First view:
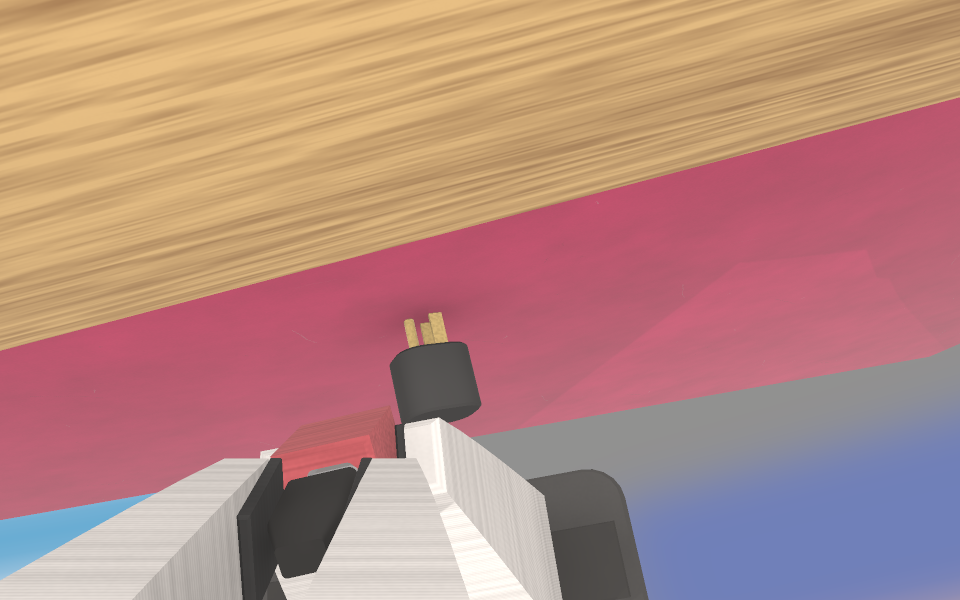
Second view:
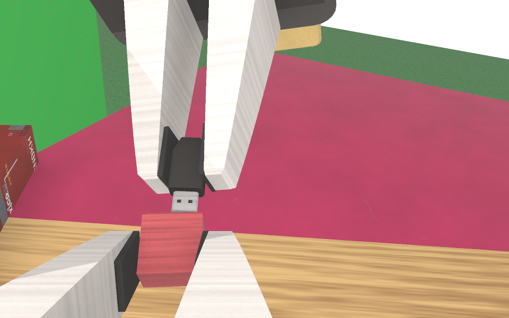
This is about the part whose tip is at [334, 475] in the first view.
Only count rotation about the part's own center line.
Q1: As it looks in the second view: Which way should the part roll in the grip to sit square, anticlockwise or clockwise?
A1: anticlockwise
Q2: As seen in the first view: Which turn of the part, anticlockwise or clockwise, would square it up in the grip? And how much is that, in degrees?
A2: clockwise, 14 degrees
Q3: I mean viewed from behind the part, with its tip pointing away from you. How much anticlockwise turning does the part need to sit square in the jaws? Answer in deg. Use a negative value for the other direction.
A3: -14
